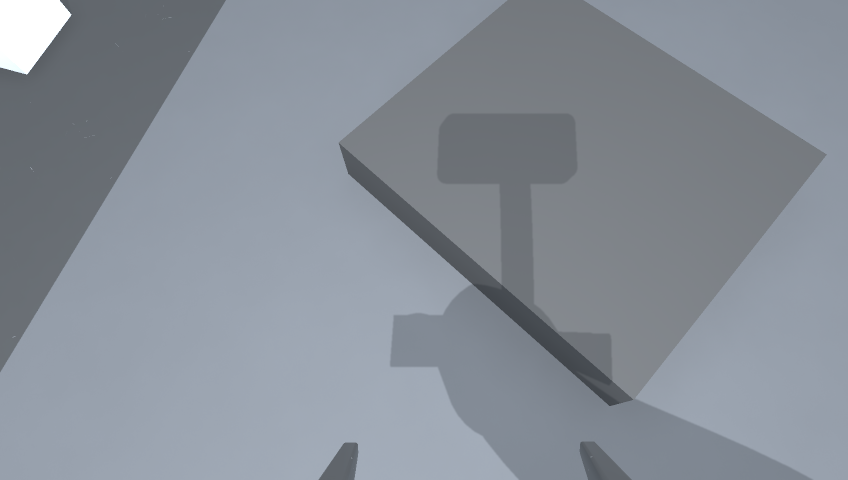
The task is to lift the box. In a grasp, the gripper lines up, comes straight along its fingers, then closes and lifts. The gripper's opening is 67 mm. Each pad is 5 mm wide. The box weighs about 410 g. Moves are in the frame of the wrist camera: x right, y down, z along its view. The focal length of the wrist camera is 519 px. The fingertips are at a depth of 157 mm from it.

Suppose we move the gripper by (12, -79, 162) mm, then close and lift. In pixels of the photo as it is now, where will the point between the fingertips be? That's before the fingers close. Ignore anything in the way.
(466, 213)

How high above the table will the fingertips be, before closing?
21 mm

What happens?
A finger hits the box on the way in.
